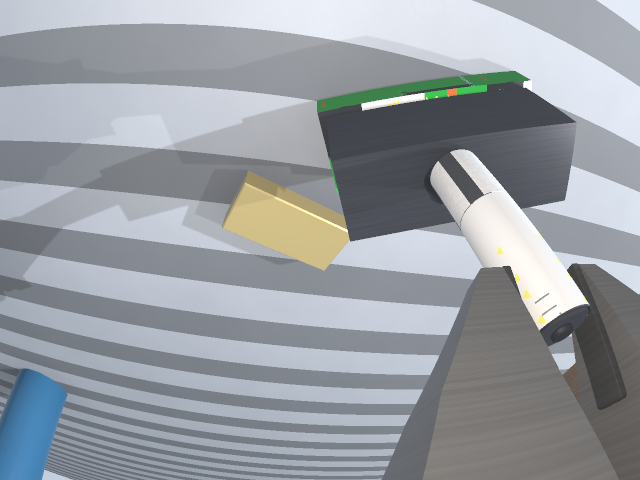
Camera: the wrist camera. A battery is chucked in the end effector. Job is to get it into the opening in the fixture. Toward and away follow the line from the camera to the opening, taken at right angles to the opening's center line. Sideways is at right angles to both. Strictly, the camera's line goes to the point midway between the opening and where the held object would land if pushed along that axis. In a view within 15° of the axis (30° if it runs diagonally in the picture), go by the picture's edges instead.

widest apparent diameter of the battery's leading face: 53 px
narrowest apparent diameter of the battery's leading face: 38 px
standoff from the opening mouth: 1 mm
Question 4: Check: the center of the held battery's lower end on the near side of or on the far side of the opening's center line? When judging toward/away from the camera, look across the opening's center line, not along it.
near side
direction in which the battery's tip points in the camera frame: [-0.18, -0.70, 0.69]
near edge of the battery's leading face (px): (443, 153)
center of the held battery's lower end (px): (453, 171)
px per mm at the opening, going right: 3.6
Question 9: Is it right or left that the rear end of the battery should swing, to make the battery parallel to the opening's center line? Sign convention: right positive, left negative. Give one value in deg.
-4
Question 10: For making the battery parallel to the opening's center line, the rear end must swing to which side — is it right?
no
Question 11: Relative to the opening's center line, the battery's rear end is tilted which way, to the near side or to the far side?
far side
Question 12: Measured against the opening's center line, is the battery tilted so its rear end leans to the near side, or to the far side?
far side
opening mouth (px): (449, 181)
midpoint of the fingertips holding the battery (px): (534, 274)
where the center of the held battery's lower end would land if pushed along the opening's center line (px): (452, 168)
